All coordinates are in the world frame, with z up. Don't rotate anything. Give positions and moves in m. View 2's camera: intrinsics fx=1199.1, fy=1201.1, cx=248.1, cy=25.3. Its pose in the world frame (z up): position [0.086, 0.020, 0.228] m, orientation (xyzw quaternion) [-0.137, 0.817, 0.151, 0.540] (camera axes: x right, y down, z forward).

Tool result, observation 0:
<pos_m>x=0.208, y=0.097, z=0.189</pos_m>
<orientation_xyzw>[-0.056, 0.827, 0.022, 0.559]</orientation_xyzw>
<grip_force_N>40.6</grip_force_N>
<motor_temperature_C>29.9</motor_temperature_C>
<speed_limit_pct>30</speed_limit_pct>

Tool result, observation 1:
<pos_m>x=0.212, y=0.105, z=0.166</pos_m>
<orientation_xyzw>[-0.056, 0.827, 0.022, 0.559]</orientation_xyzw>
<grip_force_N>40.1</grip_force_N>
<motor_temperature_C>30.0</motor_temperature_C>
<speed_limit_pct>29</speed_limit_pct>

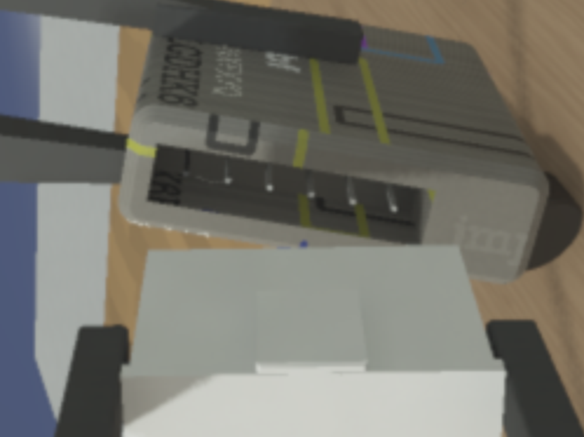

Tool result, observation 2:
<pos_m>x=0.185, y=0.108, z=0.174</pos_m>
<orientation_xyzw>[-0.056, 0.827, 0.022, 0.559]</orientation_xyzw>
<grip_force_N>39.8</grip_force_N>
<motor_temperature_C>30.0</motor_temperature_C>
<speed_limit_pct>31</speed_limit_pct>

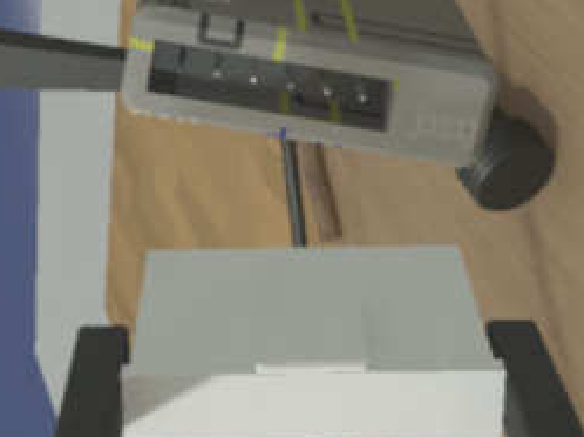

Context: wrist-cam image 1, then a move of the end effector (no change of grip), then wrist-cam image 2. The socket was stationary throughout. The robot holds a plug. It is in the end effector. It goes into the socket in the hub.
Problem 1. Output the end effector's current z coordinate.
0.174 m
